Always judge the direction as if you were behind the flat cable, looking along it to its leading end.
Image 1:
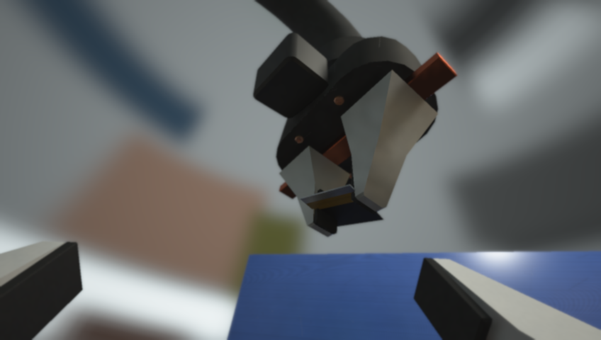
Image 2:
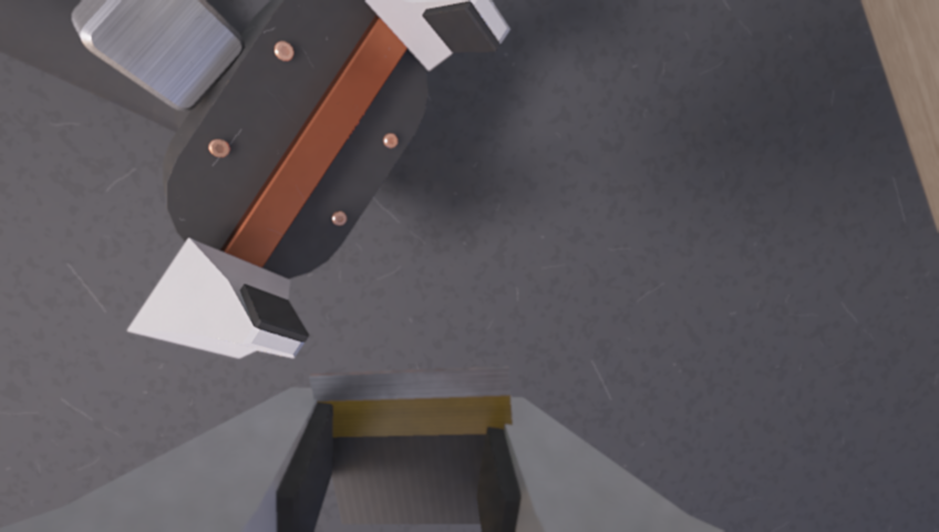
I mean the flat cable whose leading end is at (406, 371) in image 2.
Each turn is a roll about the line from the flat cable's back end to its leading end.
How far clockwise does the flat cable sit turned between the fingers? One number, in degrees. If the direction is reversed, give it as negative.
-9.9
